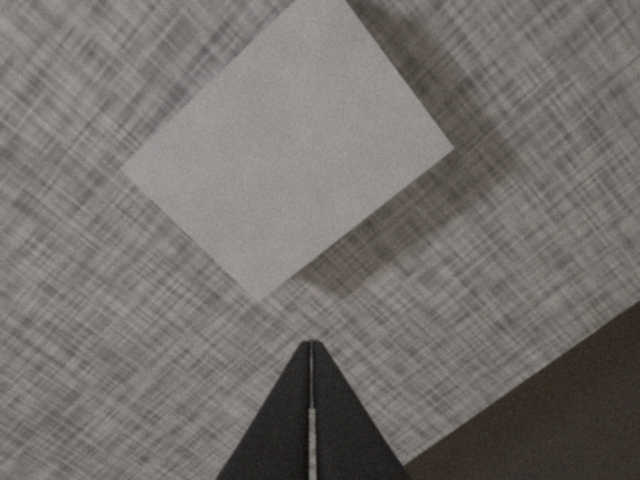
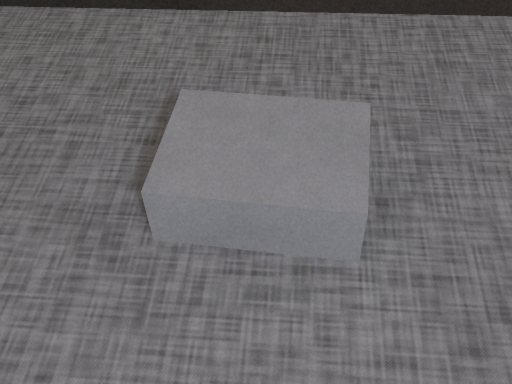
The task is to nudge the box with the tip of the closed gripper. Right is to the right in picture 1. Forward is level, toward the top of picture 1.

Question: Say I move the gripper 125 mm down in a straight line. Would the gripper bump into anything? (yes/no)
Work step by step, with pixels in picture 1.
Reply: Path of the gripper's tip: [311, 344] to [309, 211]
Height above the table: 136 mm to 12 mm
After 94 mm, a finger hits the box at [309, 235].
Answer: yes
